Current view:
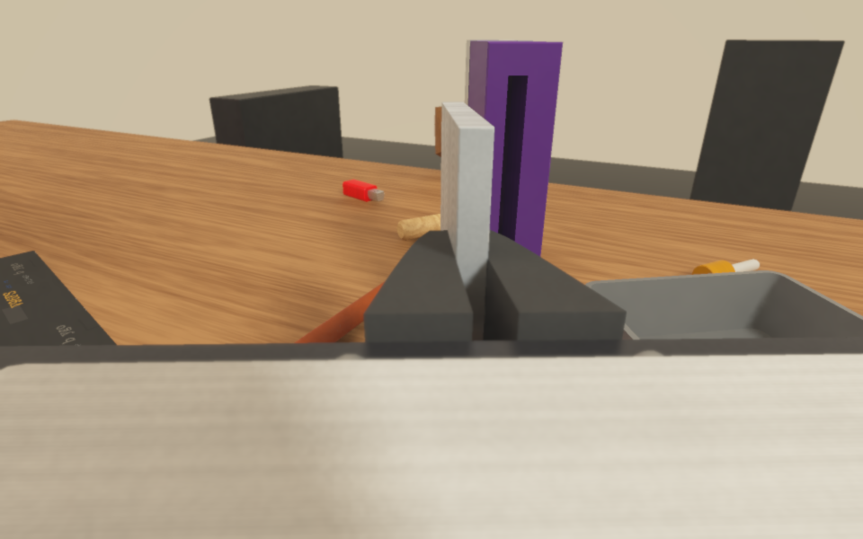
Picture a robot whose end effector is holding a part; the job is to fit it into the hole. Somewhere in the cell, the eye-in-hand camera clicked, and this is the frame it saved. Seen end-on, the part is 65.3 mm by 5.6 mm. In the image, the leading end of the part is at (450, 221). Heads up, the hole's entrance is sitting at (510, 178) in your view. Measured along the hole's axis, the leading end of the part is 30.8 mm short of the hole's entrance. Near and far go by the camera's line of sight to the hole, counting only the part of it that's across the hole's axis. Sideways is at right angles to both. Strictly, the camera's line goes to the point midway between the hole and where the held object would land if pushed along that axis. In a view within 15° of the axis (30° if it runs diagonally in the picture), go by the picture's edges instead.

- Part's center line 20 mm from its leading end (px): (455, 244)
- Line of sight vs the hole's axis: 19°
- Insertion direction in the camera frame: [-0.06, -0.42, 0.91]
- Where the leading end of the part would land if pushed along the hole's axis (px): (441, 191)
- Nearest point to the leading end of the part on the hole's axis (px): (532, 206)
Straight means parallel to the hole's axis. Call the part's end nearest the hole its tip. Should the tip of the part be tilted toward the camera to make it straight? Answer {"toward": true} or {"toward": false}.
{"toward": true}
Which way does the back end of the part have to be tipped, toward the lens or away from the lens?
Away from the lens
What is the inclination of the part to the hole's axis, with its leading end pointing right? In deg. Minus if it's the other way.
0
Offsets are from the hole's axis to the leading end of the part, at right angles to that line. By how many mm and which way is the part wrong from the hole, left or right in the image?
23 mm left
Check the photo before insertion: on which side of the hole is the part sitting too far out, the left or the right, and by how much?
The left, 23 mm
